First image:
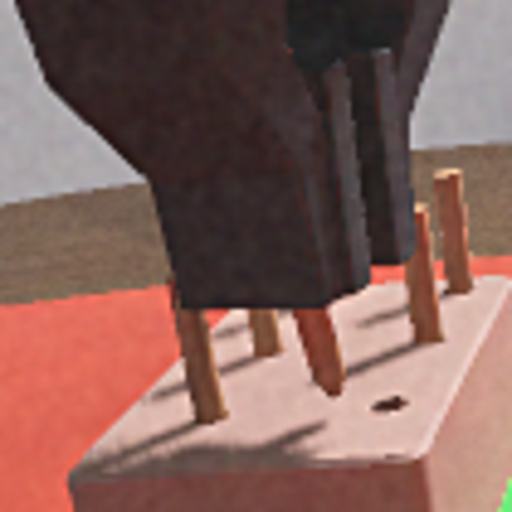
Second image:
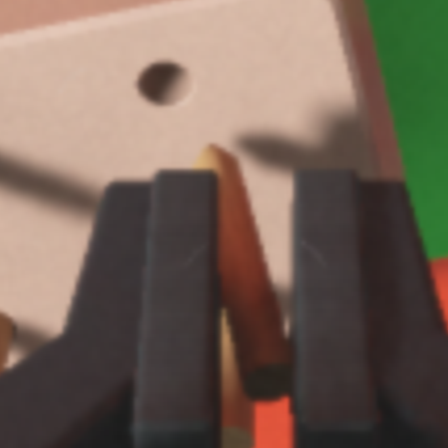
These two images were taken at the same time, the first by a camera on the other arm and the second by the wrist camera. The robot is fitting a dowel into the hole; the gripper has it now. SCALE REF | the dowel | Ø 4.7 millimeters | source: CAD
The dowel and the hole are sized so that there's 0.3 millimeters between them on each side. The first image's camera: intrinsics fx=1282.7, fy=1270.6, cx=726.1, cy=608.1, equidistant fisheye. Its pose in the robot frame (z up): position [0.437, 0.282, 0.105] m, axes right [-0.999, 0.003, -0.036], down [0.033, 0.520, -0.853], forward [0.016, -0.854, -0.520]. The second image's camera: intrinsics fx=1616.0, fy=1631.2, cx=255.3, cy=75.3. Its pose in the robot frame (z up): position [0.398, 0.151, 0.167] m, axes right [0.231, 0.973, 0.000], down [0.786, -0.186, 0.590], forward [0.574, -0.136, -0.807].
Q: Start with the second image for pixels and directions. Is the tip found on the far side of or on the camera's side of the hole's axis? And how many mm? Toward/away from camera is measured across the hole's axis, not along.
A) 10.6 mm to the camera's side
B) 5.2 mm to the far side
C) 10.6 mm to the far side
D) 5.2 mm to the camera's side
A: B

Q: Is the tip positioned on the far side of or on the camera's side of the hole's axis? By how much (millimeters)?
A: far side, 5.2 mm

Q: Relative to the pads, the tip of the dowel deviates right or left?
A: left

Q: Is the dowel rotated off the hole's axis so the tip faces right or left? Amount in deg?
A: left, 11°

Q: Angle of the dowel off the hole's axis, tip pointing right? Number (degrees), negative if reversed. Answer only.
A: -11
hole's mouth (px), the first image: (388, 404)
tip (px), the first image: (335, 394)
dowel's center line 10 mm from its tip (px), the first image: (316, 331)
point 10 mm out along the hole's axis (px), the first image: (378, 336)
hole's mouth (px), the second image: (165, 85)
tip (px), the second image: (210, 151)
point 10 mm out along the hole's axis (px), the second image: (161, 151)
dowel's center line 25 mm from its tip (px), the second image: (259, 340)
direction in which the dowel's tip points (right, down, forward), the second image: [-0.19, -0.59, 0.78]
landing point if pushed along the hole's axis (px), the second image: (211, 130)
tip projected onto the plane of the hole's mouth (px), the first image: (339, 415)
